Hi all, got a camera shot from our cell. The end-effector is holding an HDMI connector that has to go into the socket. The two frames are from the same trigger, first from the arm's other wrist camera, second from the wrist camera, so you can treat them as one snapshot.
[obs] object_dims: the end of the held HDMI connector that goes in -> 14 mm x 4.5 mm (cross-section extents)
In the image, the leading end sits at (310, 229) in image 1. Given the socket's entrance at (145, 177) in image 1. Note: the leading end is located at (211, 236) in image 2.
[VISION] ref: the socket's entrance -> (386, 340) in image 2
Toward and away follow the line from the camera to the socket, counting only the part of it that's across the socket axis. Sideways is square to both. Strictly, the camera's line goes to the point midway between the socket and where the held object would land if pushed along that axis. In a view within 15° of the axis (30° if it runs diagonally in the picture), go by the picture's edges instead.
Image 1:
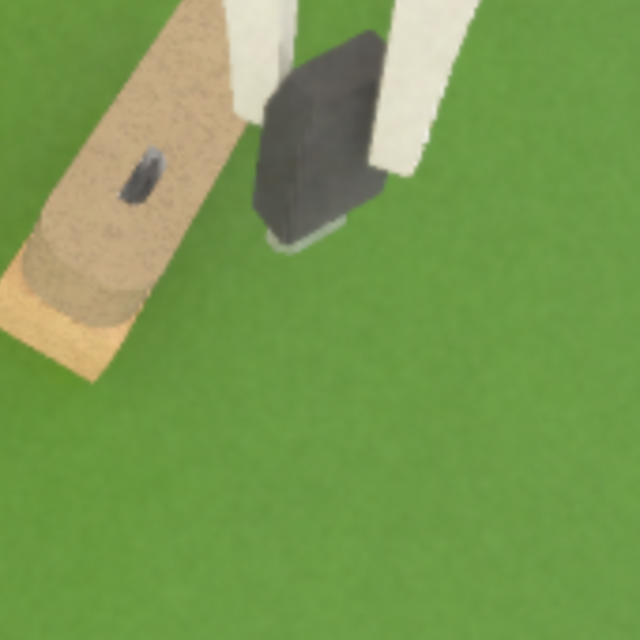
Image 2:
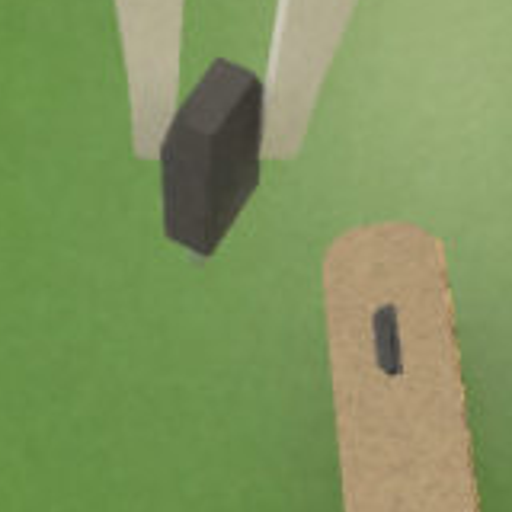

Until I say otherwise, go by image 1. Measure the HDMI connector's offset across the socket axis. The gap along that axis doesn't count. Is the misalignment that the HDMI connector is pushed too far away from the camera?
No

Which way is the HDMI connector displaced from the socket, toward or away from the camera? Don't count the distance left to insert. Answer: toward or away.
toward

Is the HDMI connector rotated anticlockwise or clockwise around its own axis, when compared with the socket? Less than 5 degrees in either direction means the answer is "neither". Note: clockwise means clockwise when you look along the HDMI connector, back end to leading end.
clockwise

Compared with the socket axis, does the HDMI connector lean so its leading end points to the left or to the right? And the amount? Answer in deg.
right, 15 degrees

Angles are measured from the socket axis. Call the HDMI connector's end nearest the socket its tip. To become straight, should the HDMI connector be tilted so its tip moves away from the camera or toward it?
It should be tilted so its tip moves toward the camera.

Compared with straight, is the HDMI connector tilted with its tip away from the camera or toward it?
It's tilted with its tip away from the camera.
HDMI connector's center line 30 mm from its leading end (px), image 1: (335, 114)
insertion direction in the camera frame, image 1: [-0.36, 0.46, 0.81]
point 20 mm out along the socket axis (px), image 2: (374, 309)
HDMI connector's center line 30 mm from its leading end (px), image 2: (214, 135)
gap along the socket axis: 29 mm
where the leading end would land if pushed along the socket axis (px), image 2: (247, 286)
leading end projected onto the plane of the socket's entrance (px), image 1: (241, 314)
